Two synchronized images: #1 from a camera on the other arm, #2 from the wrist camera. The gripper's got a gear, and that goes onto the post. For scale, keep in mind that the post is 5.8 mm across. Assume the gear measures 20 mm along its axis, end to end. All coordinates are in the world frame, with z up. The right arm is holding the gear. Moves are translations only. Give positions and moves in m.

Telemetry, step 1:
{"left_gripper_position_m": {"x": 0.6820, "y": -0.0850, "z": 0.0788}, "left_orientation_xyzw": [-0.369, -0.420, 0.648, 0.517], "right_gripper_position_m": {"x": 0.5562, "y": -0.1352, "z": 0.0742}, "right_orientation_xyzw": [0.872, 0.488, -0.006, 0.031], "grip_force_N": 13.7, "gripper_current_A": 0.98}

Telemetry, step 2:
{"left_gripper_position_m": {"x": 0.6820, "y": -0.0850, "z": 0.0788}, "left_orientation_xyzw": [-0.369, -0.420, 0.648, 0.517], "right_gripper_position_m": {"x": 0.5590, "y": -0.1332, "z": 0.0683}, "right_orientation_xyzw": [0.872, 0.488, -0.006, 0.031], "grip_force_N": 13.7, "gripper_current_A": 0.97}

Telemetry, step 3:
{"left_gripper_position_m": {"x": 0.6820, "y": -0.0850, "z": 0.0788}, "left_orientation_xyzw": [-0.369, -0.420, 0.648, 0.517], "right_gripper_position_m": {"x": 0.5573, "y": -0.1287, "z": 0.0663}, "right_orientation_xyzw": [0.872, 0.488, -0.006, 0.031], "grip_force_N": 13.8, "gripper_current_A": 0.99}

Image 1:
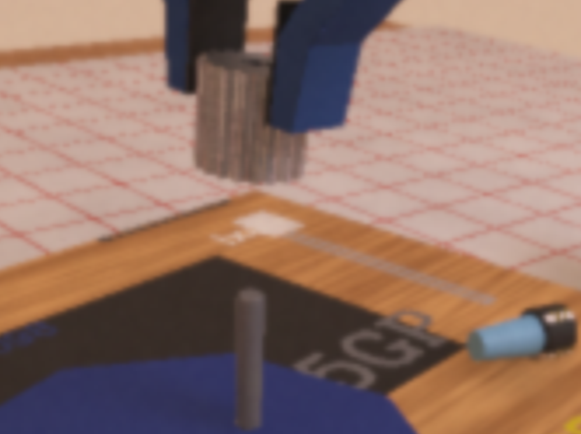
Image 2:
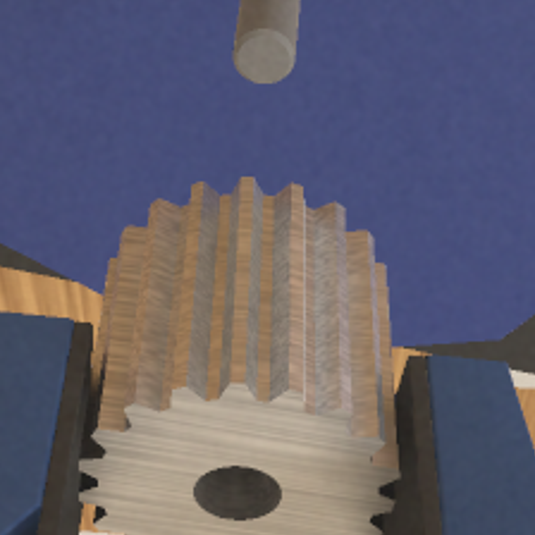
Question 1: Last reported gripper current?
0.99 A

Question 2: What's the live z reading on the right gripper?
0.0663

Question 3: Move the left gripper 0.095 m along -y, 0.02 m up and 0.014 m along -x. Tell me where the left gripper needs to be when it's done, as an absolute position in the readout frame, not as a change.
{"x": 0.6680, "y": -0.1800, "z": 0.0988}
